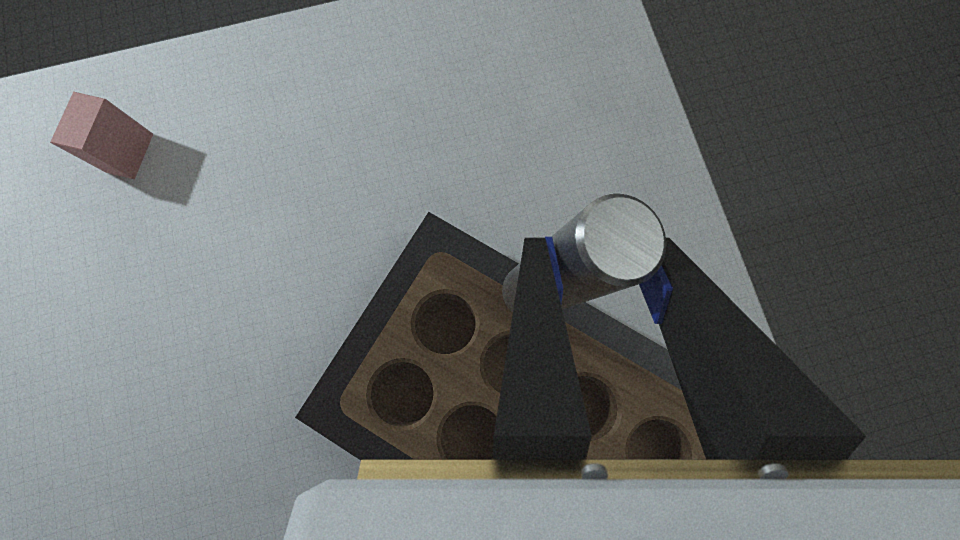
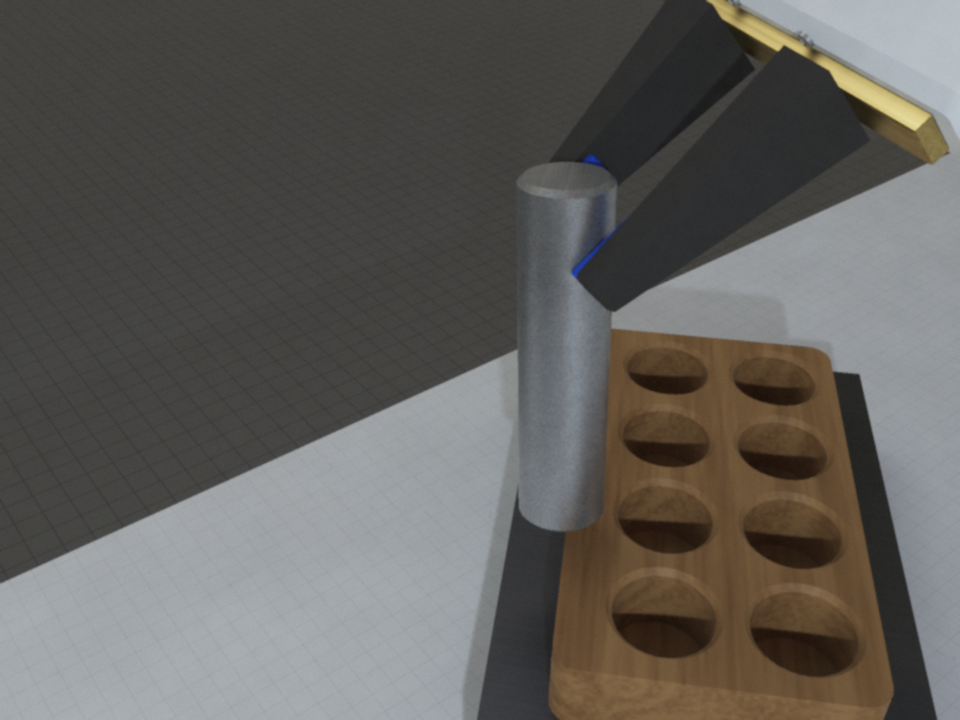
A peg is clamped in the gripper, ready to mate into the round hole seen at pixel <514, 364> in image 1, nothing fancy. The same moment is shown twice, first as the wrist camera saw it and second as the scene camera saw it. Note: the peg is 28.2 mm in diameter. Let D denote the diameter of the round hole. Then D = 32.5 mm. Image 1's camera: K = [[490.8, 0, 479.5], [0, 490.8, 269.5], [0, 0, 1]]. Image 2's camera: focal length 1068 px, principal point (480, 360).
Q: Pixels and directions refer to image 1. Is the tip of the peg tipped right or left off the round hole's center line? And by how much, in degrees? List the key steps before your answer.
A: Tip at (528, 291)
50 mm back along its center line: (557, 275)
If it were straight, that would be at (539, 272)
The difference has a component of 17.6 px right
At about 2.39 px/mm, that's 17.6 / 2.39 = 7.4 mm
Its rear end leans asin(7.4 / 50) = 9° that way, so its tip points left
Final answer: Left, 9°
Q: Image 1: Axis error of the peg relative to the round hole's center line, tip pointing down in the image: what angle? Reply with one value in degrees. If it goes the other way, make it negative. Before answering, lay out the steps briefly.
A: Tip at (528, 291)
50 mm back along its center line: (557, 275)
If it were straight, that would be at (539, 272)
The difference has a component of 2.8 px down in the image
At about 2.34 px/mm, that's 2.8 / 2.34 = 1.2 mm
Its rear end leans asin(1.2 / 50) = 1° that way, so its tip points up in the image
Final answer: -1
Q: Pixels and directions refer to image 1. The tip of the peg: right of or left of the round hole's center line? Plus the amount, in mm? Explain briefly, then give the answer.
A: Tip at (528, 291), round hole at (514, 364)
Gap along the axis ≈ 9.8 mm
Pushed straight in, it lands at (526, 294)
Its miss has a component of 13.0 px right
Scale that way ≈ 1.89 px/mm
Offset = 13.0 / 1.89 = 6.9 mm
Final answer: Right, 6.9 mm
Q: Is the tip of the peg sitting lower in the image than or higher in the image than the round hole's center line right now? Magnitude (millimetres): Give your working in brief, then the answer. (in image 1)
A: Tip at (528, 291), round hole at (514, 364)
Gap along the axis ≈ 9.8 mm
Pushed straight in, it lands at (526, 294)
Its miss has a component of 70.1 px up in the image
Scale that way ≈ 1.89 px/mm
Offset = 70.1 / 1.89 = 37.1 mm
Final answer: Higher, 37.1 mm
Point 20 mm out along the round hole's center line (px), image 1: (517, 364)
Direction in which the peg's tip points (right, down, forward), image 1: [-0.15, 0.18, 0.97]
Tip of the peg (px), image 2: (561, 509)
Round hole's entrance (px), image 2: (665, 514)
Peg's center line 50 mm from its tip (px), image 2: (563, 377)
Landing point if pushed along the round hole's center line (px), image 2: (559, 530)
